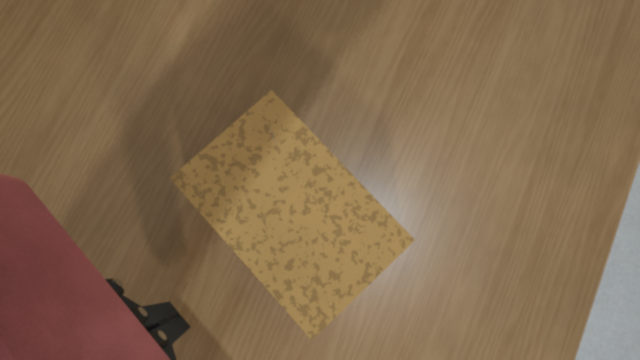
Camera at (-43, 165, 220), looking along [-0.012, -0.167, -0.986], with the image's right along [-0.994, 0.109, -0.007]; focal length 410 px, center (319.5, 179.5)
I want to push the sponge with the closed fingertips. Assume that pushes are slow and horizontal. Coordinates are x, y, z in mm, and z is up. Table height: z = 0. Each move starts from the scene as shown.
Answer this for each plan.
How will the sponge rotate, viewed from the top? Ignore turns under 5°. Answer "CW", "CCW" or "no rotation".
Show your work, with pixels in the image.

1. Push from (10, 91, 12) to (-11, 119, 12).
Center of mass: (292, 211)
Path: (207, 119) to (250, 166)
The line of the push goes through the center of mass.
That leaves almost no lever to turn it.
Answer: no rotation

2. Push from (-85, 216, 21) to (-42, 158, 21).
Center of mass: (292, 211)
Path: (424, 351) to (317, 235)
Looking along the push, its line passes 1 mm right of the center of mass.
That leaves almost no lever to turn it.
Answer: no rotation

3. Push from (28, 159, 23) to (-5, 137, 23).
Center of mass: (292, 211)
Path: (171, 253) to (237, 200)
Looking along the push, its line passes 20 mm left of the center of mass.
Pushing on the left turns it clockwise.
Answer: CW

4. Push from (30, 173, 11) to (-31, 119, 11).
Center of mass: (292, 211)
Path: (177, 281) to (290, 163)
Looking along the push, its line passes 19 mm left of the center of mass.
Pushing on the left turns it clockwise.
Answer: CW

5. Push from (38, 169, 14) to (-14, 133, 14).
Center of mass: (292, 211)
Path: (158, 275) to (258, 192)
Looking along the push, its line passes 19 mm left of the center of mass.
Pushing on the left turns it clockwise.
Answer: CW

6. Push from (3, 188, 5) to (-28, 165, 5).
Center of mass: (292, 211)
Path: (236, 304) to (292, 251)
Looking along the push, its line passes 14 mm right of the center of mass.
Pushing on the right turns it counterclockwise.
Answer: CCW
